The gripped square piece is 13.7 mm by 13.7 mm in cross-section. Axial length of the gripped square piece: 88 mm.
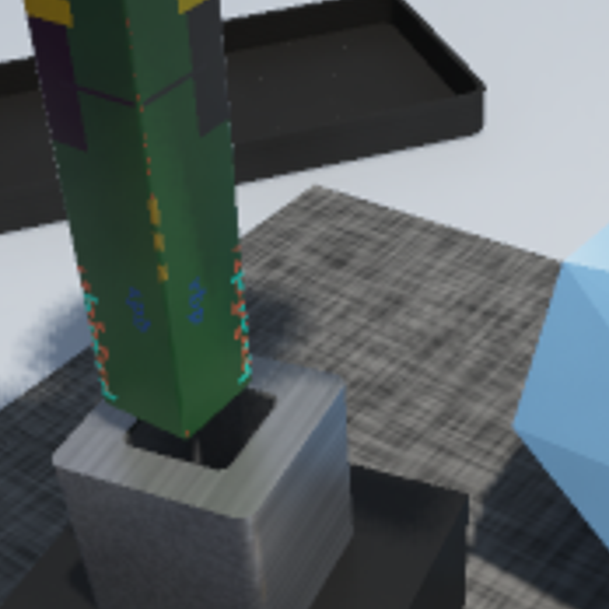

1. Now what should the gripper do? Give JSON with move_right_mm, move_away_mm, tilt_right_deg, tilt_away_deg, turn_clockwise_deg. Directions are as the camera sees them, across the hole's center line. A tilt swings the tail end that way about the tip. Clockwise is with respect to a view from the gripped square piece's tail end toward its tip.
{"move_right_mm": 2.2, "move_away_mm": -2.0, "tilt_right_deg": -2, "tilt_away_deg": 1, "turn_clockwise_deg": -9}

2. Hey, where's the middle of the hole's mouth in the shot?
[201, 419]

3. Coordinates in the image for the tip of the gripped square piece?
[179, 395]

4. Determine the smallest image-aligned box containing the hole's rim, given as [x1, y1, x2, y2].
[121, 373, 279, 469]

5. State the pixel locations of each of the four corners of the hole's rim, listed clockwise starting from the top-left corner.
[179, 373], [279, 397], [224, 469], [121, 441]

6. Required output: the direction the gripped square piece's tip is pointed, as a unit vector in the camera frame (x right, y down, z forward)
[0.05, 0.69, 0.72]

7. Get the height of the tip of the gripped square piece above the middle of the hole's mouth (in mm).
2.7

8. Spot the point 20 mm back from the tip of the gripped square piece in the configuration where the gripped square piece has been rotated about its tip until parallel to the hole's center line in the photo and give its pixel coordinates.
[153, 258]

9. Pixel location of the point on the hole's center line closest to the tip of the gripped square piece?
[198, 402]

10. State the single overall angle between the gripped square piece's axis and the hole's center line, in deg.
2
